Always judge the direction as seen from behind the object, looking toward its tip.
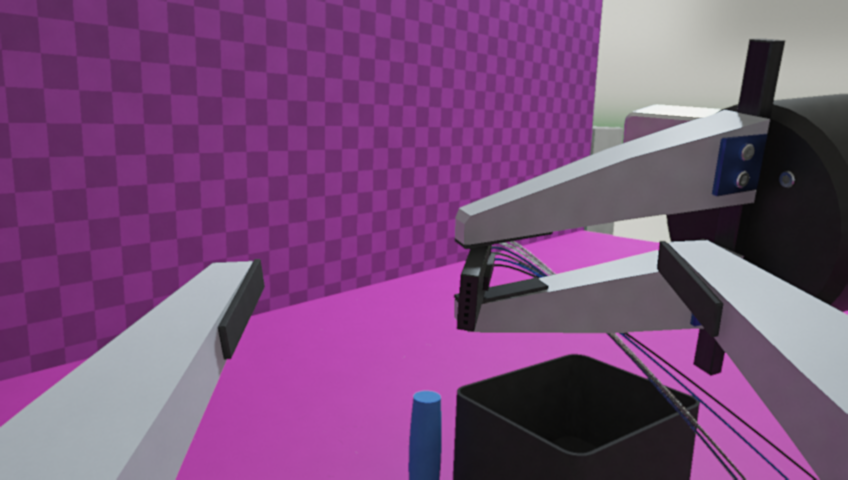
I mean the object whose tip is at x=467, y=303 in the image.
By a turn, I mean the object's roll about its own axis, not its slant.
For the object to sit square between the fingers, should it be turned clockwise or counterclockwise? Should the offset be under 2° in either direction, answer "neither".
Clockwise
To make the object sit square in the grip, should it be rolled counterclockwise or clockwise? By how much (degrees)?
Clockwise, 3°
